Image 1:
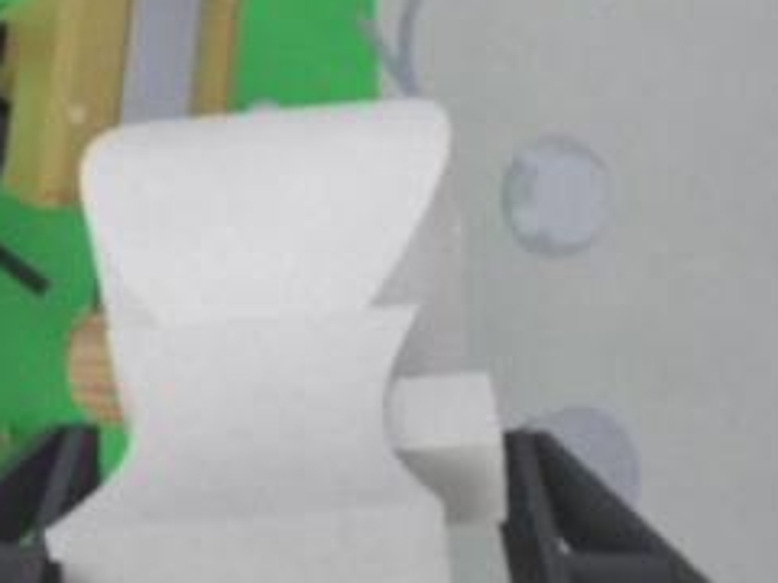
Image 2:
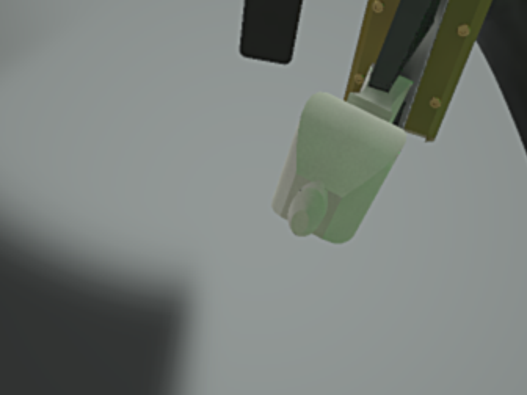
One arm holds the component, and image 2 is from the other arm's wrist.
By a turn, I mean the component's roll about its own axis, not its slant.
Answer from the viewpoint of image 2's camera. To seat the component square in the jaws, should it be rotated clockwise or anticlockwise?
Anticlockwise
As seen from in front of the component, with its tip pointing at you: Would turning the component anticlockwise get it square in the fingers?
Yes
